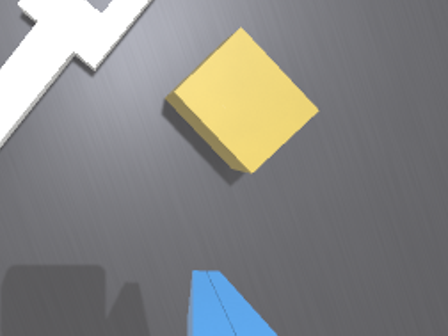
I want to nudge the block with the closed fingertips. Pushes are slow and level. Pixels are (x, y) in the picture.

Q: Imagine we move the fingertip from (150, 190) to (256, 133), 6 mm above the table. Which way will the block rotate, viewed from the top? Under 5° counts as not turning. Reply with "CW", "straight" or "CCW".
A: CCW
